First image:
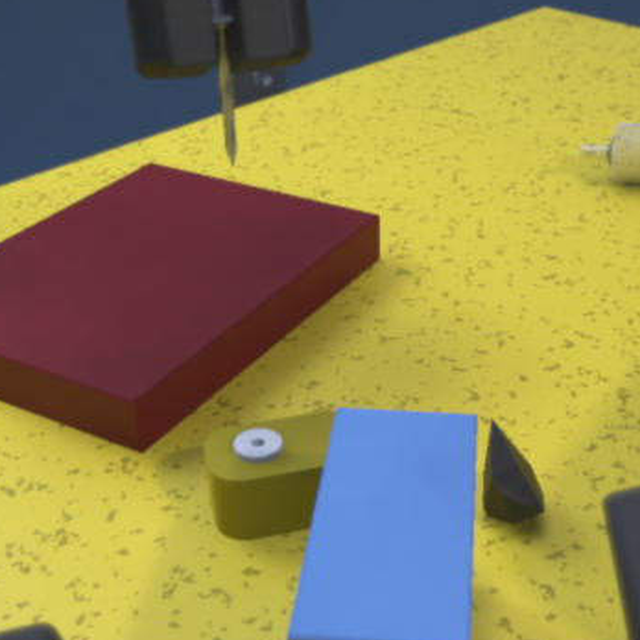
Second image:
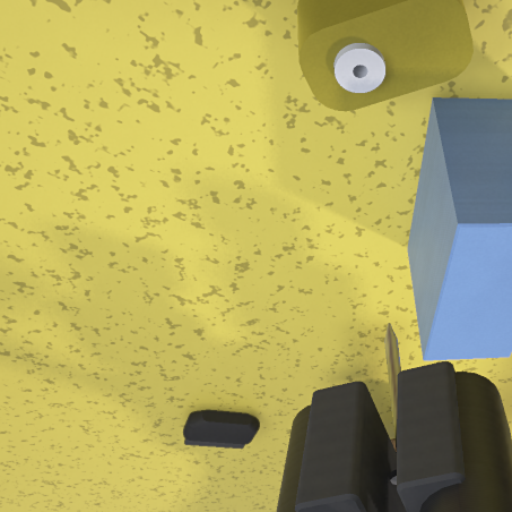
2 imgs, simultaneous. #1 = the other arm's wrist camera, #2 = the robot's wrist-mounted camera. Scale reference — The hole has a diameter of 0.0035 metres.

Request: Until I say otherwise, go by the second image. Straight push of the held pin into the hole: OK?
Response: Yes. It's lined up and straight, so slide it straight in.
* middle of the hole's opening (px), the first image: (257, 442)
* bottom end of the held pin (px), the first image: (233, 166)
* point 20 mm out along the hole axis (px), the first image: (251, 373)
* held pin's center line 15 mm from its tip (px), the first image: (226, 91)
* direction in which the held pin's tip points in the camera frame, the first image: [0.01, 0.78, 0.62]
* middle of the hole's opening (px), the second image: (360, 71)
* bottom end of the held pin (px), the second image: (389, 323)
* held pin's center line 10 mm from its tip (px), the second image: (394, 373)
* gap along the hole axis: 69.6 mm
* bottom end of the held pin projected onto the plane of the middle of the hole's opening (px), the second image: (360, 71)
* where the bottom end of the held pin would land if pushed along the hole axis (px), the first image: (257, 442)
